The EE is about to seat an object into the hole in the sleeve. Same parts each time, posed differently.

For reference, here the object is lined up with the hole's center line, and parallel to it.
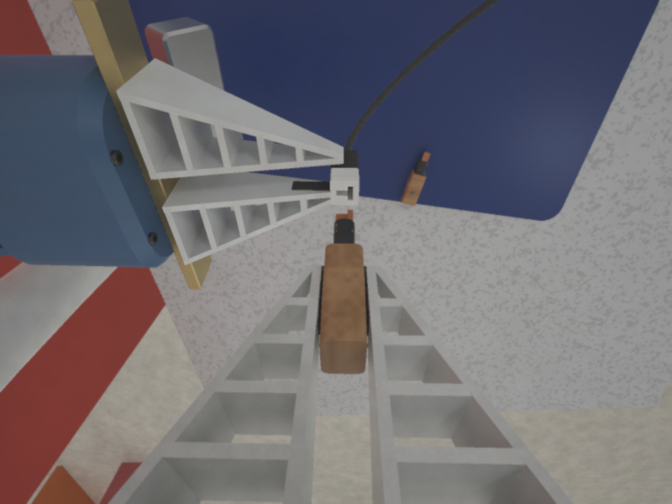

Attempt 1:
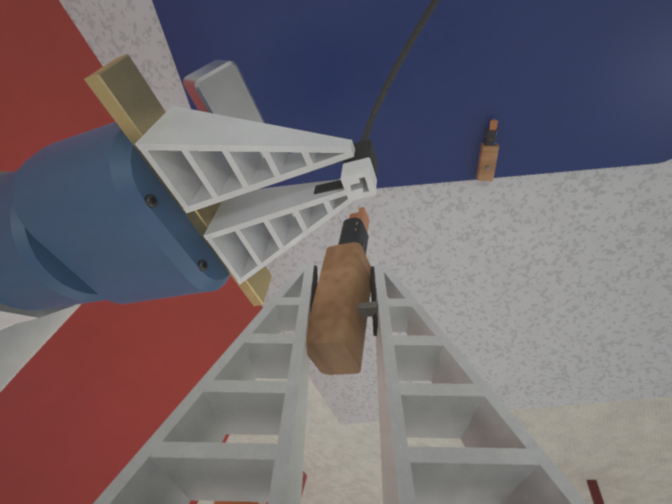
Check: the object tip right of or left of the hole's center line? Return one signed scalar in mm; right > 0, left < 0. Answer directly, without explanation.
1
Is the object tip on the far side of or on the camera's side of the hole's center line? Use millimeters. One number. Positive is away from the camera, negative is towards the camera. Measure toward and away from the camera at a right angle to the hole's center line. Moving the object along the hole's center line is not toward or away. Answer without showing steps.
3
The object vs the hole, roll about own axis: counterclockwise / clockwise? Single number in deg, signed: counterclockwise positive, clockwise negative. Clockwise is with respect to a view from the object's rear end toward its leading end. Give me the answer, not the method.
2
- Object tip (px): (358, 214)
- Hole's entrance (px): (358, 186)
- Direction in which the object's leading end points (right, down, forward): [0.16, -0.70, 0.69]

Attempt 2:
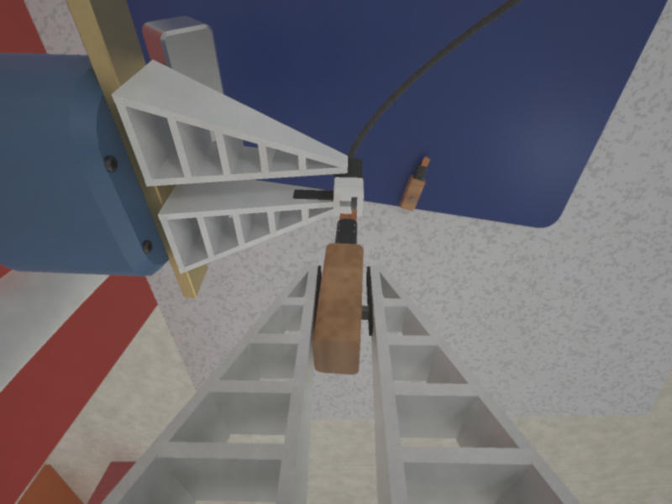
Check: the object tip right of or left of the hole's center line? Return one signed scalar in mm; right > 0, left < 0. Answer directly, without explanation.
0
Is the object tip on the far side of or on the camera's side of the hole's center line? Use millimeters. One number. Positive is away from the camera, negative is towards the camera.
0
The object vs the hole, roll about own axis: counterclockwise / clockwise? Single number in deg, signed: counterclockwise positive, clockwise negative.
1
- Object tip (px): (348, 216)
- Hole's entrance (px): (348, 204)
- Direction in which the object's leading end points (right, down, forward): [0.08, -0.68, 0.72]

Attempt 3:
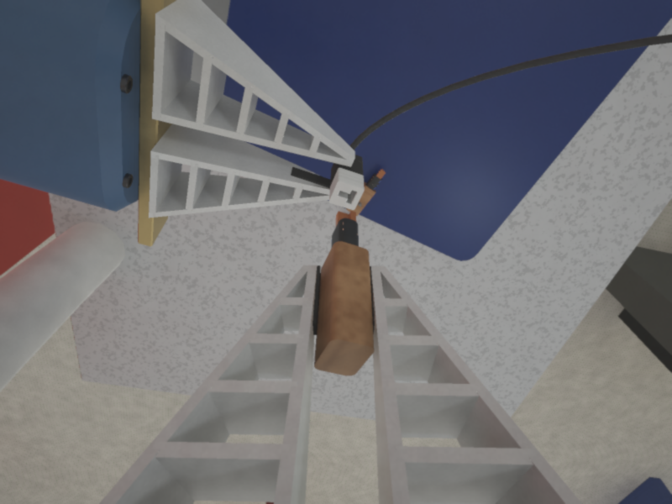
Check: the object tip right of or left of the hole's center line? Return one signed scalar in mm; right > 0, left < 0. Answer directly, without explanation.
0
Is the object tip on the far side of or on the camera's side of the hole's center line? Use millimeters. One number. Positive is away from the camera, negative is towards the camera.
-2
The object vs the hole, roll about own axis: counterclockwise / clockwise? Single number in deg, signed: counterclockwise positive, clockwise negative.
0
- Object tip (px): (344, 215)
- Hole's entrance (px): (346, 196)
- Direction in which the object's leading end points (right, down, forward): [0.02, -0.69, 0.72]

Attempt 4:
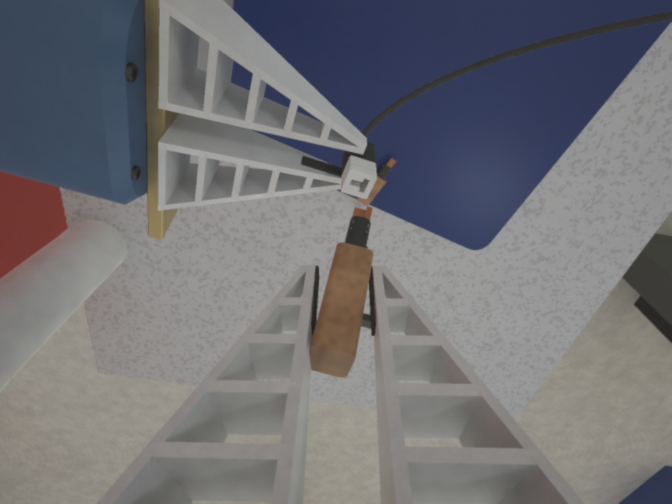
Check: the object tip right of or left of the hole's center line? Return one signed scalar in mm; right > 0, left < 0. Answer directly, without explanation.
1
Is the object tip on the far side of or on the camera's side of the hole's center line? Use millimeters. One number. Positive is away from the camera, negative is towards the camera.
0
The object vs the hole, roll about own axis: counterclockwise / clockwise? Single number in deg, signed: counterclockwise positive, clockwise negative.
9
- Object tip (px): (362, 211)
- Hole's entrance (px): (358, 184)
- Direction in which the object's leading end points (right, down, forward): [0.19, -0.74, 0.64]

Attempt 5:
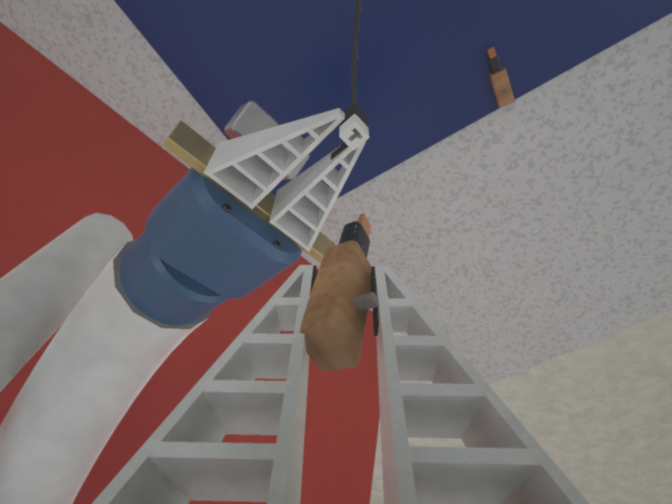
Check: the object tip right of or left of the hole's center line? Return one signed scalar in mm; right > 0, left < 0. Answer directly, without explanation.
1
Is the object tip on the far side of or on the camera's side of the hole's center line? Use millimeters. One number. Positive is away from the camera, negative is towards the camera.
-2
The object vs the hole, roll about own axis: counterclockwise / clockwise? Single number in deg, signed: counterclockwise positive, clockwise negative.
-15
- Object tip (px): (360, 221)
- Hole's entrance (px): (354, 136)
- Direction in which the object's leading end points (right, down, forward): [0.19, -0.61, 0.77]

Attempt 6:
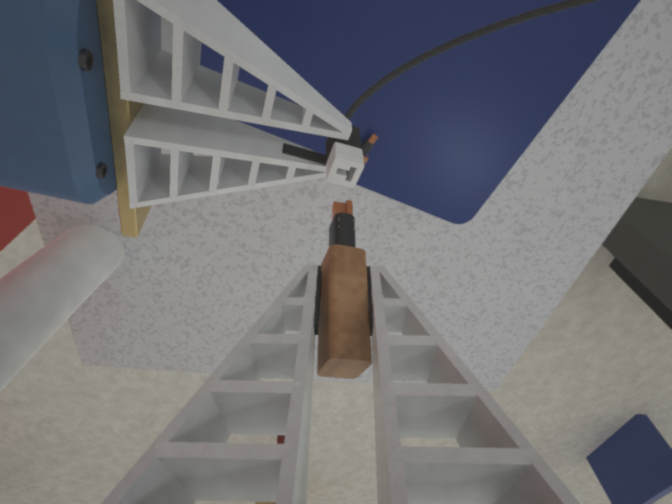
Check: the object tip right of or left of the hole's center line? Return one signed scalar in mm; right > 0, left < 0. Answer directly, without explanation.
-2
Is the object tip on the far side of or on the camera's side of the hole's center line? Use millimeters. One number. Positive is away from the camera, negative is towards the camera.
4
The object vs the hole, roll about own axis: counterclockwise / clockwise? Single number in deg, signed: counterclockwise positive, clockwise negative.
3
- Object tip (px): (341, 204)
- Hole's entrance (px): (345, 173)
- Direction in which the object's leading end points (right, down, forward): [0.00, -0.82, 0.57]

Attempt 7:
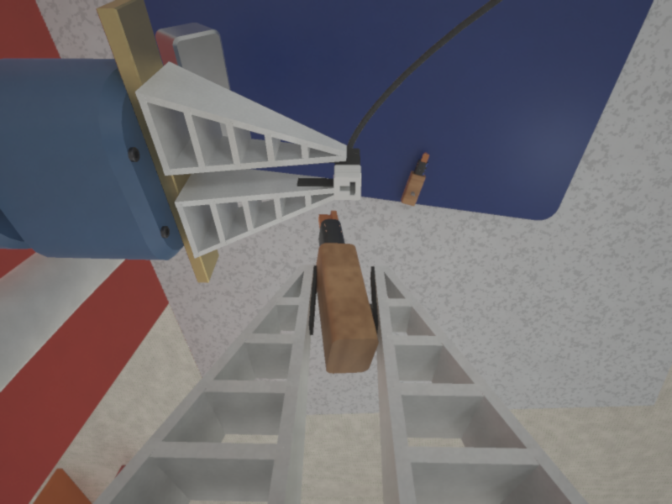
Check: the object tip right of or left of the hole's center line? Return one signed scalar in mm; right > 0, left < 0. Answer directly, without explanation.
-7
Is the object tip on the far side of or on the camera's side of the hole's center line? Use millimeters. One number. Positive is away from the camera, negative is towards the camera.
-3
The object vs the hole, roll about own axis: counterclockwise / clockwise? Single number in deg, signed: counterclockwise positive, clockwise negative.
-9
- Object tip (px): (326, 216)
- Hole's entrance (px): (347, 189)
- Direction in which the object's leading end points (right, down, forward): [-0.12, -0.68, 0.73]
